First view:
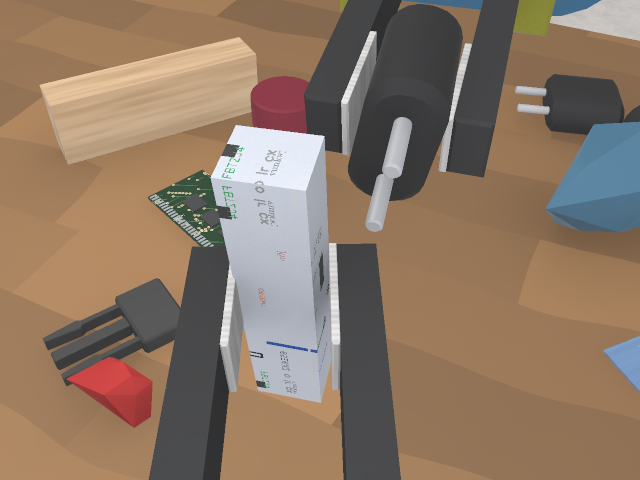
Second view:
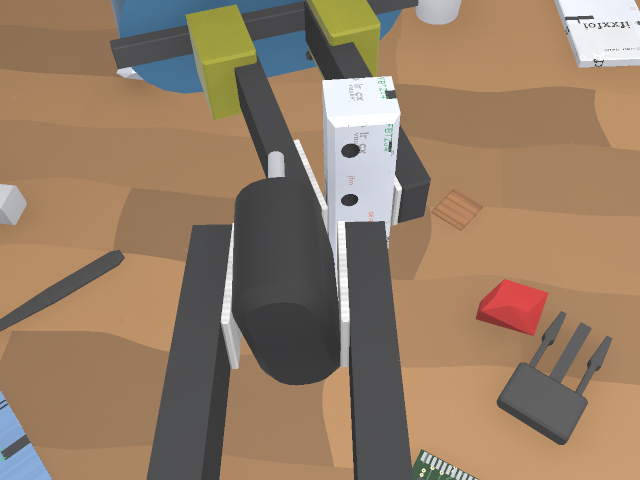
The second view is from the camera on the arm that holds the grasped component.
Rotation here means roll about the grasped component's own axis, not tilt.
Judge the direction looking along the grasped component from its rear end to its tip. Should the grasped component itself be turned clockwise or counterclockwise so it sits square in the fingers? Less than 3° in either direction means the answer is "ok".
Clockwise

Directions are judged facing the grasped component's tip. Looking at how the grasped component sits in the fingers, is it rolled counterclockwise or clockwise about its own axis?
Clockwise

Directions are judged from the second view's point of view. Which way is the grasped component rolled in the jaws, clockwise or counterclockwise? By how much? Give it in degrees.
Counterclockwise, 11°

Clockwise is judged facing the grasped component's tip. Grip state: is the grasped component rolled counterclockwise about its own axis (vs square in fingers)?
No
